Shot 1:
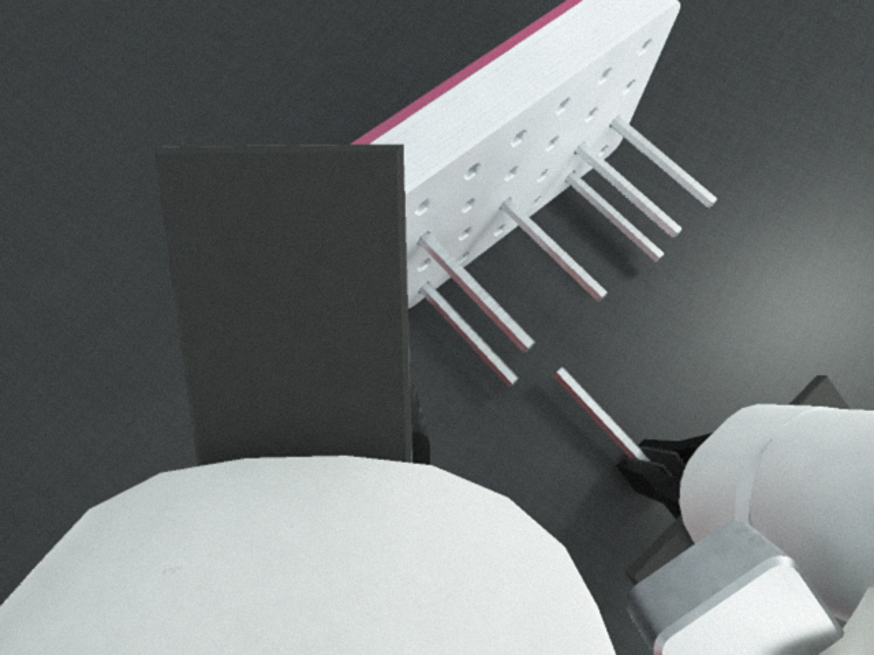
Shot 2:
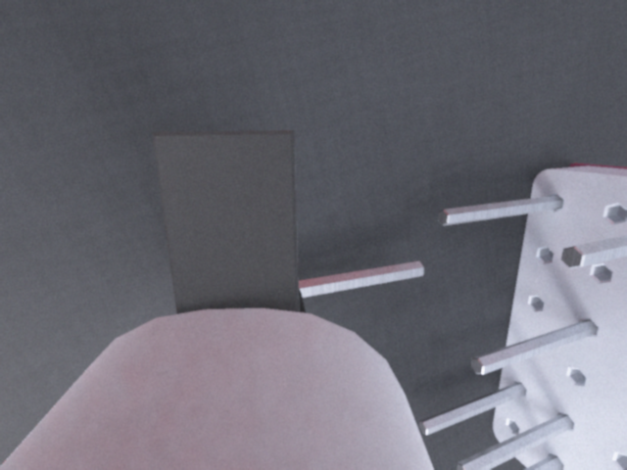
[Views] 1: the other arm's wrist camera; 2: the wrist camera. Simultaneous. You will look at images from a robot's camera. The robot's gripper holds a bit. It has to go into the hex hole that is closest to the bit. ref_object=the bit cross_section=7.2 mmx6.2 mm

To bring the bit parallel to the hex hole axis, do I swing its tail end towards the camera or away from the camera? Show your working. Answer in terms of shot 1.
If it were straight, the bit would be seen about 85° from end-on
It's seen about 87° from end-on
Its tail end leans 87 - 85 = 2° away from the camera, so its tip points towards the camera
Answer: towards
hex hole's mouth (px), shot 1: (463, 258)
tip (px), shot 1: (557, 371)
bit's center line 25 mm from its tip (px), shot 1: (591, 407)
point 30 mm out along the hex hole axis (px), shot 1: (499, 295)
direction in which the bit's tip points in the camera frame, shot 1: [-0.65, -0.72, 0.23]
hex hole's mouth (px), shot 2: (544, 255)
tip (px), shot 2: (419, 268)
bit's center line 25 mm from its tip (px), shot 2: (368, 277)
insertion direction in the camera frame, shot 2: [0.92, -0.12, 0.37]
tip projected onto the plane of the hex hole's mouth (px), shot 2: (547, 243)
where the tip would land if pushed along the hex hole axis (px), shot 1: (454, 264)

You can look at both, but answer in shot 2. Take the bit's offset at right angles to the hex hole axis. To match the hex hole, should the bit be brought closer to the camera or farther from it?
Farther

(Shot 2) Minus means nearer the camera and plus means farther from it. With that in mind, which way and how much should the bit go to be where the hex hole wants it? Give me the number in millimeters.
+3.0 mm
